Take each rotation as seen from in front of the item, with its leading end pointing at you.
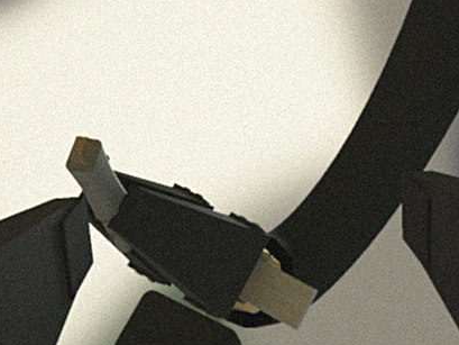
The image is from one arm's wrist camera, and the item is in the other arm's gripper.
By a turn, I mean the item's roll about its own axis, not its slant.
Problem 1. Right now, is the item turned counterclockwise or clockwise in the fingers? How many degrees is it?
22° counterclockwise

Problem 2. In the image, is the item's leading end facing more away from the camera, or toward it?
Toward
